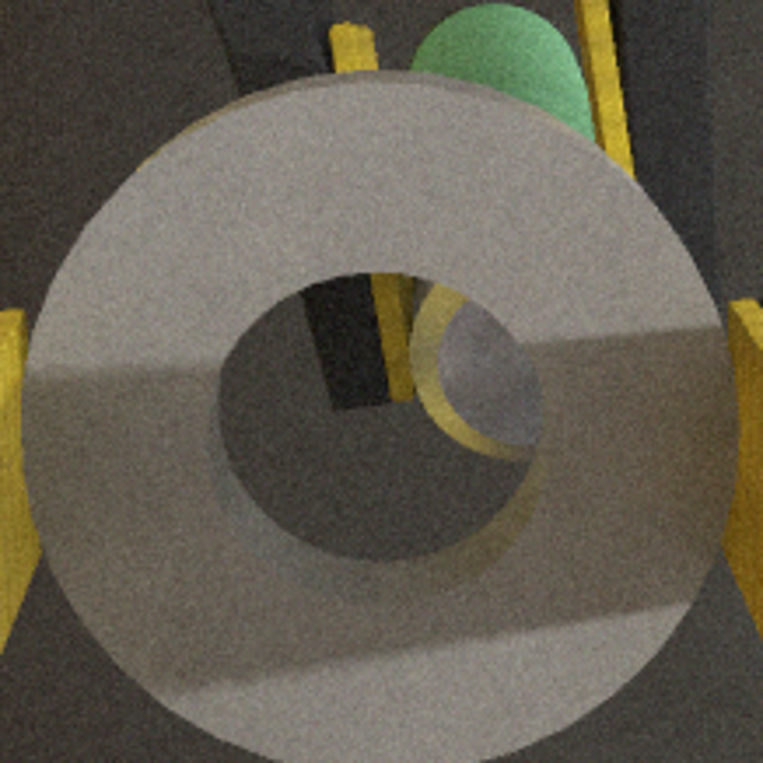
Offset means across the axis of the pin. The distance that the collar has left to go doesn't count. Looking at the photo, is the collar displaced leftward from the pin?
Yes
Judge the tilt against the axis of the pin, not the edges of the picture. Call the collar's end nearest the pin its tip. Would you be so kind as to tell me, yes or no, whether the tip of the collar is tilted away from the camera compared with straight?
Yes
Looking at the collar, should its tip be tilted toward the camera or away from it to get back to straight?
toward
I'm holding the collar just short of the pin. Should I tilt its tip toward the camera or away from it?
Toward the camera.
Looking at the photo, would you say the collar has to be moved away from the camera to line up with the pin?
No
